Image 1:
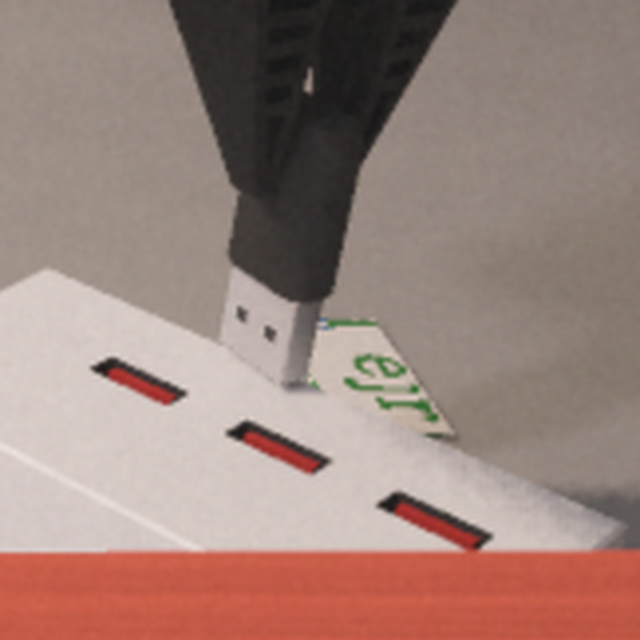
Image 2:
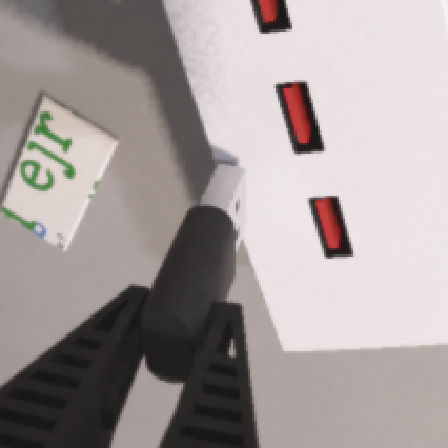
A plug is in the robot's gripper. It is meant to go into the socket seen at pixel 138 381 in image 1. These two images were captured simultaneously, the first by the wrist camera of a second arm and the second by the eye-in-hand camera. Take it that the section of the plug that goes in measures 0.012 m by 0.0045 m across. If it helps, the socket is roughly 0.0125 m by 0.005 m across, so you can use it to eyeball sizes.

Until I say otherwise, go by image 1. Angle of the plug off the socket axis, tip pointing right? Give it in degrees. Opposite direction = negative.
-1.4

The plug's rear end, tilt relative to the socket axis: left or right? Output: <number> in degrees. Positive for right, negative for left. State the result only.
1.4

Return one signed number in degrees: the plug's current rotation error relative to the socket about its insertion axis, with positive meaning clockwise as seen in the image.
15.6

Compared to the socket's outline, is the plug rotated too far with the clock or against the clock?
with

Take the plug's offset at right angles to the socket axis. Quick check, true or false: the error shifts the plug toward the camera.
False

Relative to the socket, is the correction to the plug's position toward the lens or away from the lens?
Toward the lens

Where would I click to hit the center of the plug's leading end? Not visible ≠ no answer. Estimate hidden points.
(262, 359)

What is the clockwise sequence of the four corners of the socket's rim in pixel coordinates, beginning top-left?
(87, 369), (111, 355), (191, 393), (167, 407)

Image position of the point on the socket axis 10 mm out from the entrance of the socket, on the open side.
(148, 311)

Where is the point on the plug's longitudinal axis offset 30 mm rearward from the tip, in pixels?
(305, 141)

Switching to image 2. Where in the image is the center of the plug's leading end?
(232, 196)

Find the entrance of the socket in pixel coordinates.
(331, 227)

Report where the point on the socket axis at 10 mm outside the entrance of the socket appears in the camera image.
(320, 269)

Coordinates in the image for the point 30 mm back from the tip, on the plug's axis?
(175, 327)

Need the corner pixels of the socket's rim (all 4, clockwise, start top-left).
(306, 197), (337, 195), (354, 256), (325, 258)

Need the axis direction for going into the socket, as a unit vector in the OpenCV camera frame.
[0.11, -0.50, 0.86]

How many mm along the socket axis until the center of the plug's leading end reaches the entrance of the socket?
1.3 mm

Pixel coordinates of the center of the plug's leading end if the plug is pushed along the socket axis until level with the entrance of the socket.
(234, 191)

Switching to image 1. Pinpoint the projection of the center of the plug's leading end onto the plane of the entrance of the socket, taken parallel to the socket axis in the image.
(260, 368)
